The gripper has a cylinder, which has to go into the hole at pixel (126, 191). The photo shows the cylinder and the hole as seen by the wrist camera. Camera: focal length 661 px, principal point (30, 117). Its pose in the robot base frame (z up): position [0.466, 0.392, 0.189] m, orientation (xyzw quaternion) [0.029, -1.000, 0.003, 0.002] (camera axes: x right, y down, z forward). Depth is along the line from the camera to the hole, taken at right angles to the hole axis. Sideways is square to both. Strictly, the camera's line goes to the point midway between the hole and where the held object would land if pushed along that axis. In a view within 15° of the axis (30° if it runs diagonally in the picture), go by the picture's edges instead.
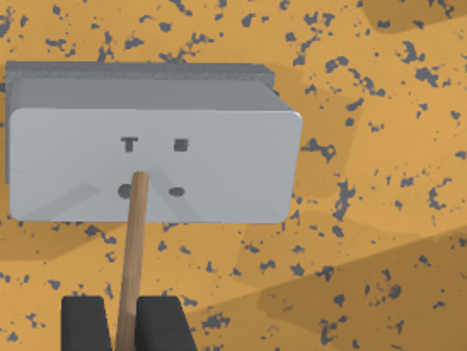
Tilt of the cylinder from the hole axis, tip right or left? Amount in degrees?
Right, 19°

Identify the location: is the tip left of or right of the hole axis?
Right

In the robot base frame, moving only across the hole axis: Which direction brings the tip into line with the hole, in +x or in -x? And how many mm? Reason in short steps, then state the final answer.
Move right ≈ -4.6 mm, along [-0.92, -0.38, 0.12]
Move away from the camera ≈ 5.0 mm, along [-0.40, 0.86, -0.31]
x: -4.6 × -0.92 + 5.0 × -0.4 = 2.2 mm
Final answer: +x, 2.2 mm

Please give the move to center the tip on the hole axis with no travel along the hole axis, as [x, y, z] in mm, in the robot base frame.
[2.2, 6.1, -2.1]

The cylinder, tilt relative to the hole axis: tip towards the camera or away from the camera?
Towards

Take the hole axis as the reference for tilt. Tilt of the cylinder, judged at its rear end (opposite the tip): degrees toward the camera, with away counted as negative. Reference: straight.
-24°

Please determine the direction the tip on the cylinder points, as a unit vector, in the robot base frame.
[-0.14, -0.74, -0.65]

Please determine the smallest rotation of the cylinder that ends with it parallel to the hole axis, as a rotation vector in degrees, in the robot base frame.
[29, -9, 4]

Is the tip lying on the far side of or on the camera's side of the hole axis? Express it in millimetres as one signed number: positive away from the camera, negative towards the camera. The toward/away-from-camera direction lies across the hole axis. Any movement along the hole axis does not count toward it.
-5.0

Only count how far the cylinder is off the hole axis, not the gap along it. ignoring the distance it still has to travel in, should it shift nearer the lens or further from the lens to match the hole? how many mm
further from the lens, 5.0 mm

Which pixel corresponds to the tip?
(140, 176)

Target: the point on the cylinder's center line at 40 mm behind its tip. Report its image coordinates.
(126, 329)

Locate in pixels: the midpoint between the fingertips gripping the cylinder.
(117, 339)

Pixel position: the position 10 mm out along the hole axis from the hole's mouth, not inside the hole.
(131, 209)

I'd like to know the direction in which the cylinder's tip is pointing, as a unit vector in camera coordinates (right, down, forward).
[0.18, -0.73, 0.66]

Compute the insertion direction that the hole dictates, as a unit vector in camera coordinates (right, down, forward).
[0.00, -0.33, 0.95]

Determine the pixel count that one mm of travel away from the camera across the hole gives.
3.5

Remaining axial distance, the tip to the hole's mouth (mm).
4.8 mm

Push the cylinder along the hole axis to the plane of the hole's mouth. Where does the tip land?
(137, 168)

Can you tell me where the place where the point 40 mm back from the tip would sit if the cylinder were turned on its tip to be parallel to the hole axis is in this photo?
(173, 263)
